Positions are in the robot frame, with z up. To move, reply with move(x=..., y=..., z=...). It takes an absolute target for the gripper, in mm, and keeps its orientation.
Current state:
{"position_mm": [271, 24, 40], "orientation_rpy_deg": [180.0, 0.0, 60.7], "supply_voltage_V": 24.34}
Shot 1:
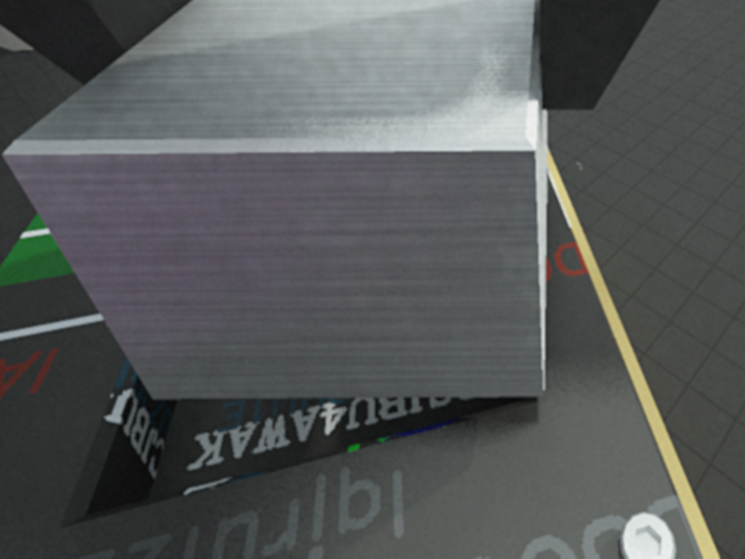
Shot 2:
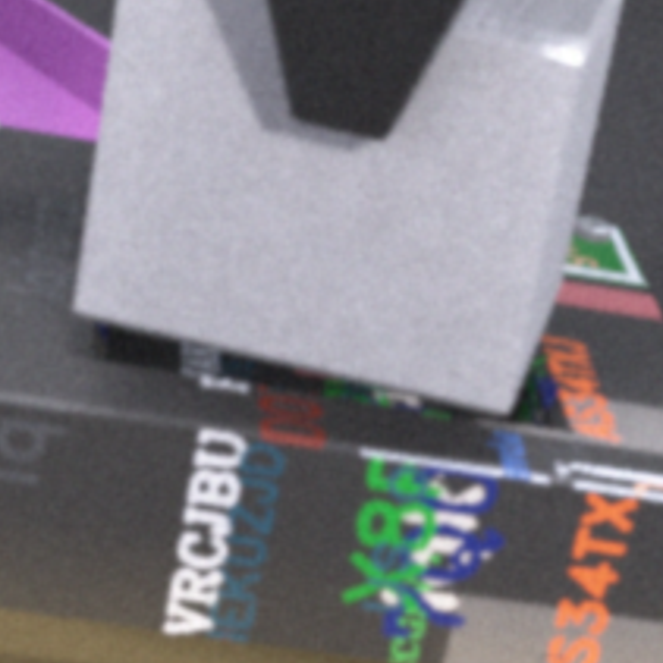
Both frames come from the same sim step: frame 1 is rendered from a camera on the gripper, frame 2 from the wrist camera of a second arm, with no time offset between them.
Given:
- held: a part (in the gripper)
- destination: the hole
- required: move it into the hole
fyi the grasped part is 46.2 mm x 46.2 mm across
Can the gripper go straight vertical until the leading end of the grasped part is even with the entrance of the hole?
move(x=271, y=24, z=35)
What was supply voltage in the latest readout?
24.34 V
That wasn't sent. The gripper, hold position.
move(x=271, y=24, z=40)
